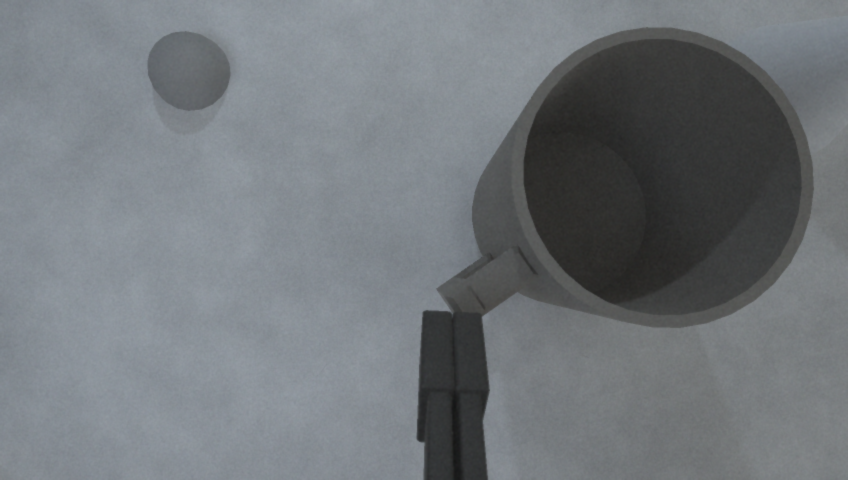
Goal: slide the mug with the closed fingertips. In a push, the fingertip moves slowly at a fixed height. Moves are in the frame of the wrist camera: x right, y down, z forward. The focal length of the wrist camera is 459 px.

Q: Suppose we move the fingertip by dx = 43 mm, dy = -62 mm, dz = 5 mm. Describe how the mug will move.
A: It slides, and turns clockwise by about 40° (seen from above).

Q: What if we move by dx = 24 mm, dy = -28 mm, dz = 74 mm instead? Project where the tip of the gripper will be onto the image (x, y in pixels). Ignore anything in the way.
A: (492, 241)

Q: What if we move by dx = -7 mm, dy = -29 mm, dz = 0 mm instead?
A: (426, 238)

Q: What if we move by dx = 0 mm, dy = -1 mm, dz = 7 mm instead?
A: (447, 331)
